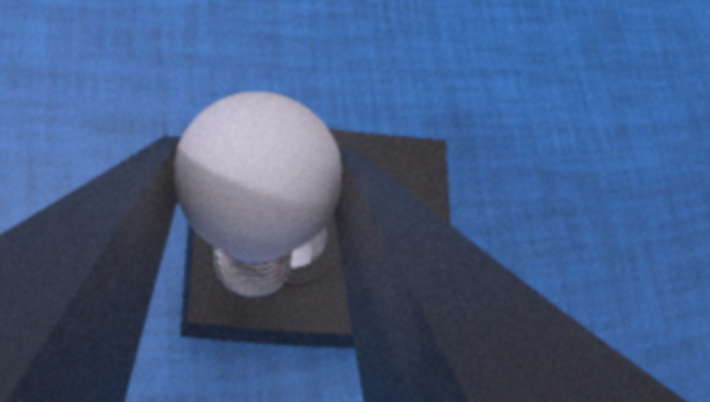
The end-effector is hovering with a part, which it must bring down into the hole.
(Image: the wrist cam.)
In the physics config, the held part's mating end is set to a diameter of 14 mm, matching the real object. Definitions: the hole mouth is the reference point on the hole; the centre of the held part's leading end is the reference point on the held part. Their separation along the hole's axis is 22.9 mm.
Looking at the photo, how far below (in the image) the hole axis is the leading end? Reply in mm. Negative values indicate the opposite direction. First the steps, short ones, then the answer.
Leading end at x=252, y=264, hole at x=291, y=232
Gap along the axis ≈ 22.9 mm
Pushed straight in, it lands at x=234, y=289
Its miss has a component of 61.2 px toward the bottom of the picture
Scale that way ≈ 4.55 px/mm
Offset = 61.2 / 4.55 = 13.5 mm
=> +13.5
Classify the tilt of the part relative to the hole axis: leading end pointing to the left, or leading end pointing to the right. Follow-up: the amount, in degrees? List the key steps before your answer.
Leading end at x=252, y=264
30 mm back along its center line: x=257, y=175
If it were straight, that would be at x=285, y=218
The difference has a component of 28.0 px to the left
At about 6.58 px/mm, that's 28.0 / 6.58 = 4.3 mm
Its top leans asin(4.3 / 30) = 8° that way, so its leading end points to the right
=> Right, 8°
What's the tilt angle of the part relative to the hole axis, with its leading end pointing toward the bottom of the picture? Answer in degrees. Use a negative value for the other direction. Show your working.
Leading end at x=252, y=264
30 mm back along its center line: x=257, y=175
If it were straight, that would be at x=285, y=218
The difference has a component of 43.2 px toward the top of the picture
At about 6.2 px/mm, that's 43.2 / 6.2 = 7.0 mm
Its top leans asin(7.0 / 30) = 13° that way, so its leading end points toward the bottom of the picture
=> +13
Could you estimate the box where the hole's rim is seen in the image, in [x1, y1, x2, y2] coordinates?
[257, 199, 326, 266]
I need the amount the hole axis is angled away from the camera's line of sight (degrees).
20°
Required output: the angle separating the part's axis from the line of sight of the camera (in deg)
27°
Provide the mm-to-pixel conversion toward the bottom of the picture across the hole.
4.4
